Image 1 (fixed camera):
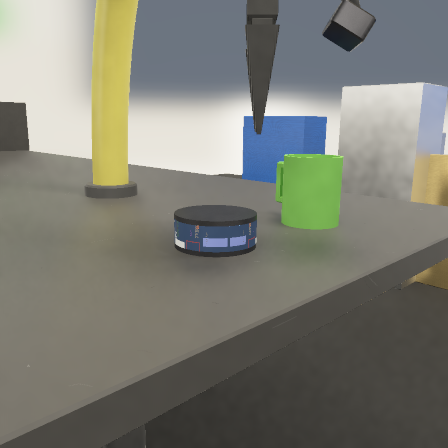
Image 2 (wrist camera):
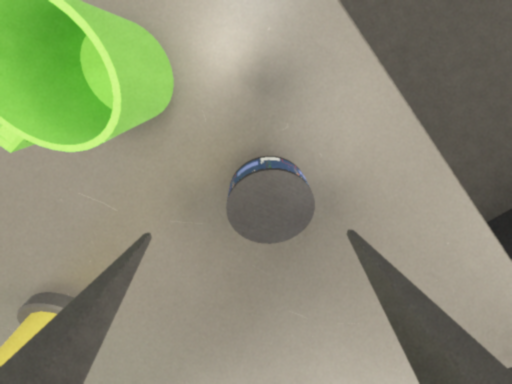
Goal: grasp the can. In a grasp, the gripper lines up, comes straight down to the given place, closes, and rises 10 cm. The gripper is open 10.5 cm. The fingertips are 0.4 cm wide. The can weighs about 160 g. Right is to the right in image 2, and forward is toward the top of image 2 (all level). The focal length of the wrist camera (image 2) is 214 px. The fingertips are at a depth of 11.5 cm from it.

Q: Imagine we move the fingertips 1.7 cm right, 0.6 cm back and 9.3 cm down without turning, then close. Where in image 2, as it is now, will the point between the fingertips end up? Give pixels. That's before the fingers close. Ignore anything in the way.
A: (268, 171)

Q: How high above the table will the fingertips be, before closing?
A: 2.2 cm

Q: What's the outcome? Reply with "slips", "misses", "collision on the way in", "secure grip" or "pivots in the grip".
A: slips

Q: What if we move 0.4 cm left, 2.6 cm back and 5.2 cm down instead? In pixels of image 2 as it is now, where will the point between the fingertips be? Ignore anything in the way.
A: (245, 215)

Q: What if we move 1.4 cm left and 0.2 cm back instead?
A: (224, 237)
